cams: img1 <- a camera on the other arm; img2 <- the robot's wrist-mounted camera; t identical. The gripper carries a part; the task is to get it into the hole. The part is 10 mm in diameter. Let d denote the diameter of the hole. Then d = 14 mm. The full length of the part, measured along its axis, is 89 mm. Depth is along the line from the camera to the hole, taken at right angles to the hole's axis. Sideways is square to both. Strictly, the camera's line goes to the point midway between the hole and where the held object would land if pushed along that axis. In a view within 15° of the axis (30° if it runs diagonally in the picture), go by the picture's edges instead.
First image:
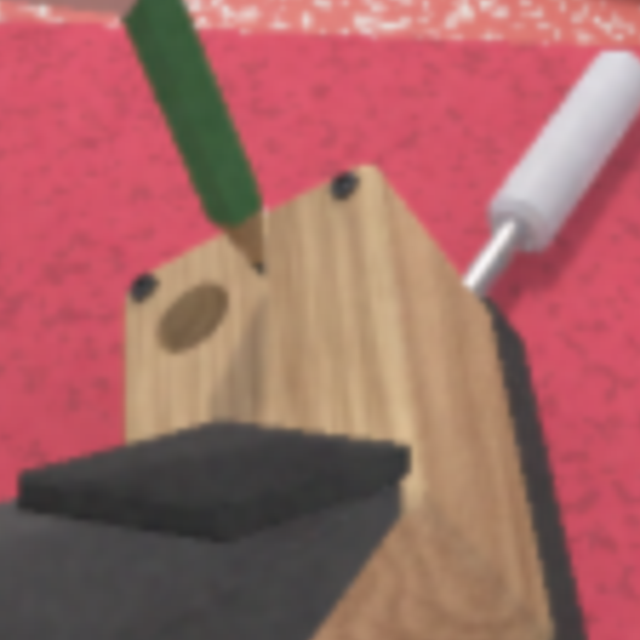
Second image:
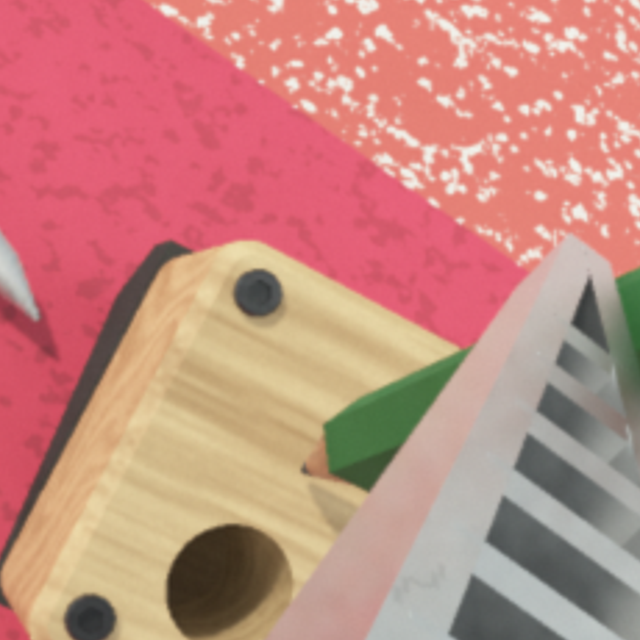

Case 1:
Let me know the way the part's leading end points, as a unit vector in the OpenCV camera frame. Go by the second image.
[-0.50, 0.25, 0.83]

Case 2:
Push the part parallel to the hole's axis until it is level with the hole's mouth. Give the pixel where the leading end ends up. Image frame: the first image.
(270, 283)

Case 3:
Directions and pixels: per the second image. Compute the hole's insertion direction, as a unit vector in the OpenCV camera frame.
[-0.37, 0.03, 0.93]

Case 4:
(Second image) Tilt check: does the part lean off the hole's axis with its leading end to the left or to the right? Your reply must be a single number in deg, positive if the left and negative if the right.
+9.1

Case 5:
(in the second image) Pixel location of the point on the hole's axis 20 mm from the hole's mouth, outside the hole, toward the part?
(270, 614)

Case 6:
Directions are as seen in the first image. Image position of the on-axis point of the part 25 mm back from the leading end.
(216, 162)

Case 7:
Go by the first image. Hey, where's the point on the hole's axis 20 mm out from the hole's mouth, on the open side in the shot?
(121, 240)

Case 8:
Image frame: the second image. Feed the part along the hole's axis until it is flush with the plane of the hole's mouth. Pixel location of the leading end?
(299, 469)

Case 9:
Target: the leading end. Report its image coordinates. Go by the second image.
(304, 470)

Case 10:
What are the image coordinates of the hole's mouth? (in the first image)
(192, 317)

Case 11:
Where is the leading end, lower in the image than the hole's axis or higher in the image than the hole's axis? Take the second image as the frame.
Higher

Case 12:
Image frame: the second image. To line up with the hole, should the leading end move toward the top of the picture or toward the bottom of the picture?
Down

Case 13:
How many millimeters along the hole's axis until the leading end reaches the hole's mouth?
2.2 mm

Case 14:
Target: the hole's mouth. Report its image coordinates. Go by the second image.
(229, 587)

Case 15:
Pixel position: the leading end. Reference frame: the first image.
(263, 274)

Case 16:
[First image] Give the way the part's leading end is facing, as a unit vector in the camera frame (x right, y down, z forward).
[0.24, 0.75, 0.62]

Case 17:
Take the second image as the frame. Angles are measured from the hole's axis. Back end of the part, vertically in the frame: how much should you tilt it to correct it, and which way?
12.6°, down

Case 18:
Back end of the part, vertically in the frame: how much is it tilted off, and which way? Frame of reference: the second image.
12.6°, up

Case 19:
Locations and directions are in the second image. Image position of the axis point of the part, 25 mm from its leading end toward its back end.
(404, 429)
